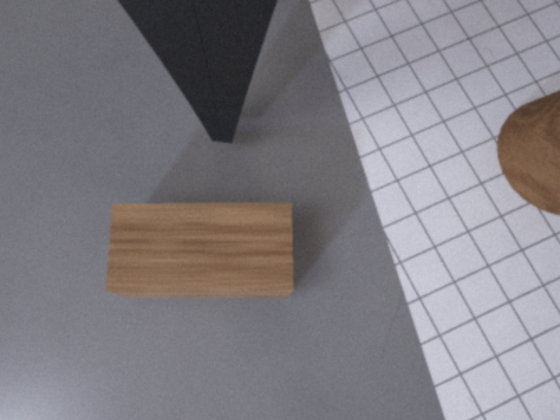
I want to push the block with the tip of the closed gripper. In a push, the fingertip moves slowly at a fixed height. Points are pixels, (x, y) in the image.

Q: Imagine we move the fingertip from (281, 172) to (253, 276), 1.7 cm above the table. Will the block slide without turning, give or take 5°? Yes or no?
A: No
